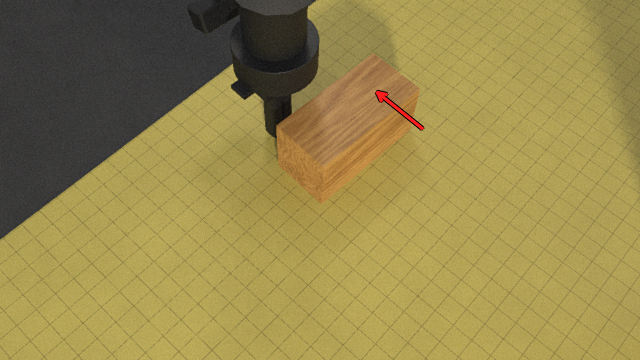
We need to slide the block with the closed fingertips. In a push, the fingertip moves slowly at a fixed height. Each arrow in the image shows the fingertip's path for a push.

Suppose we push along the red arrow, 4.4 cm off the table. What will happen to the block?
It slides, and turns counterclockwise by about 30° (seen from above).
